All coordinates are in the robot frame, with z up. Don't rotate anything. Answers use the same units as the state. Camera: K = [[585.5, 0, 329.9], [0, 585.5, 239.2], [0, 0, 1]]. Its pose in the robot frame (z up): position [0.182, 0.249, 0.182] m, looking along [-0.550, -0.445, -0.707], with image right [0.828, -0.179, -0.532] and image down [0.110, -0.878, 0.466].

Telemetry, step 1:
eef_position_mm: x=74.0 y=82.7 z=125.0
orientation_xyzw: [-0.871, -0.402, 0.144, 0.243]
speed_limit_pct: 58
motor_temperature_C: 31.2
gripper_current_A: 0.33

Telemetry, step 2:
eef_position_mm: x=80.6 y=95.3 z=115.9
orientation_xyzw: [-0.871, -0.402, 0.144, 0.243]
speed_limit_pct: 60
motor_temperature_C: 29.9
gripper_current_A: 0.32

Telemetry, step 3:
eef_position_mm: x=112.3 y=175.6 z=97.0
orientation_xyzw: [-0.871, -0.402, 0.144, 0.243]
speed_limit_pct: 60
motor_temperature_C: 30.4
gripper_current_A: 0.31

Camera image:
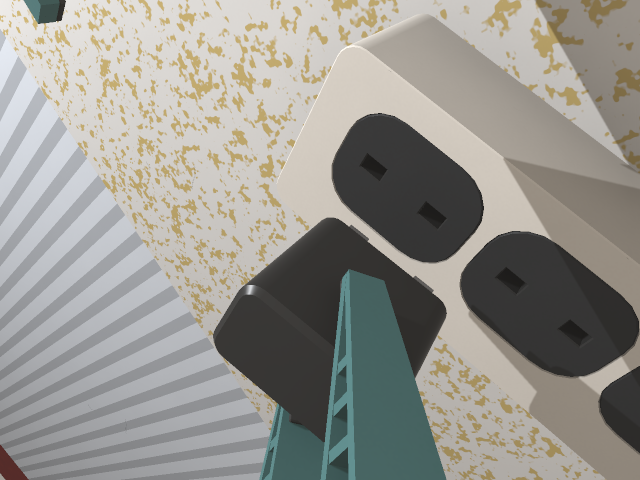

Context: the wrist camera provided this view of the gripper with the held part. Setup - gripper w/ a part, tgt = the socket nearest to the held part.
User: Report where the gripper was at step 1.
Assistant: x=74.0 y=82.7 z=125.0
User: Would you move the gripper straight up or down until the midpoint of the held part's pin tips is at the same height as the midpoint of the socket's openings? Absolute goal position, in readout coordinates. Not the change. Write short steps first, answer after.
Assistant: Now at x=112.3 y=175.6 z=97.0
Move by x=0.0 y=0.0 z=-19.1
x: 112.3 + 0.0 = 112.3
y: 175.6 + 0.0 = 175.6
z: 97.0 - 19.1 = 77.9
=> x=112.3 y=175.6 z=77.9
